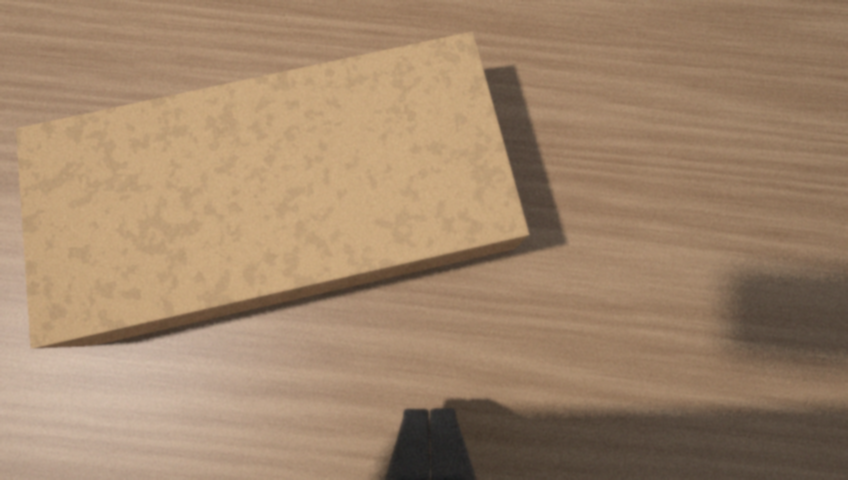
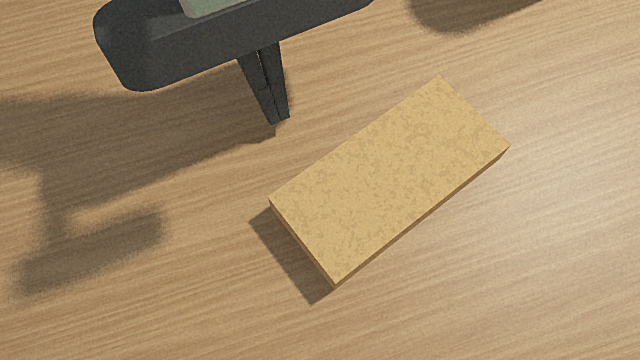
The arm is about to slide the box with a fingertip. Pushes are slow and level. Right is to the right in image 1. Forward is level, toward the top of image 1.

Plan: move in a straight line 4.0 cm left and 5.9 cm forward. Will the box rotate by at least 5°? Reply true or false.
false
